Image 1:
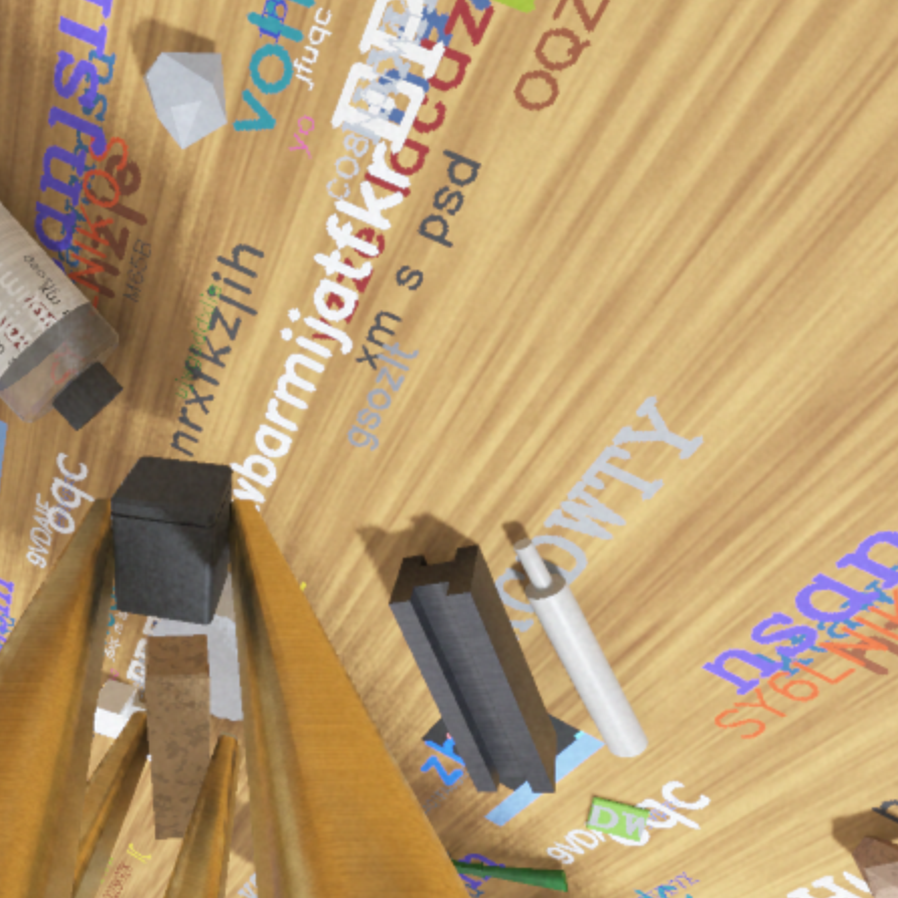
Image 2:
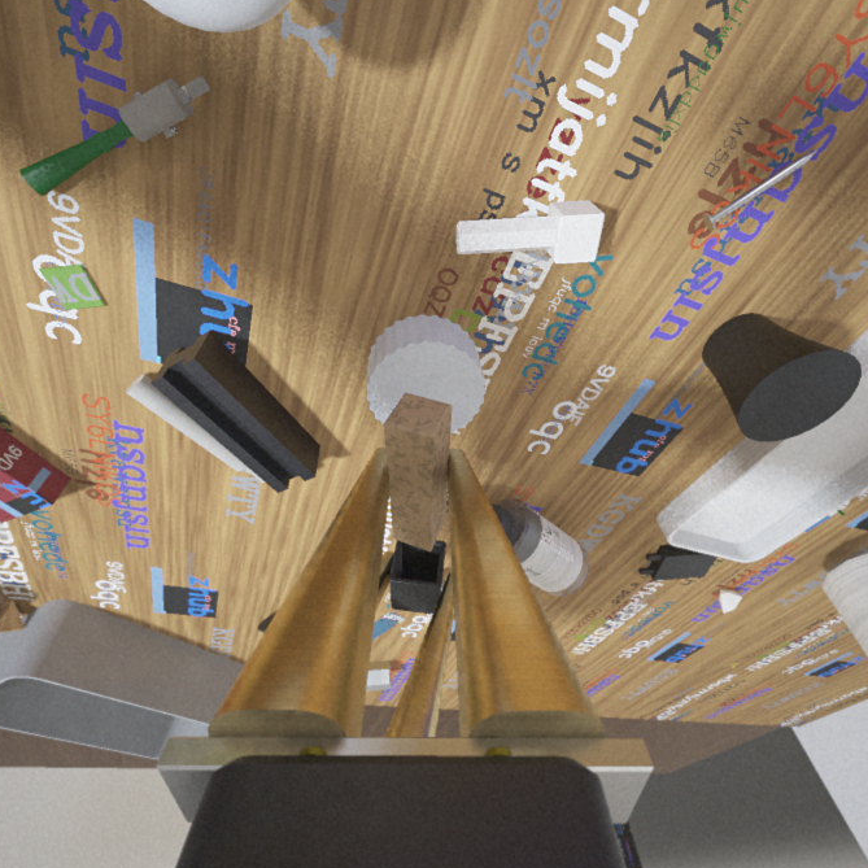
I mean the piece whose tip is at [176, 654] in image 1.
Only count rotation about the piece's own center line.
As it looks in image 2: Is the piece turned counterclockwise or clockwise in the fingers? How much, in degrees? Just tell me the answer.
22° clockwise
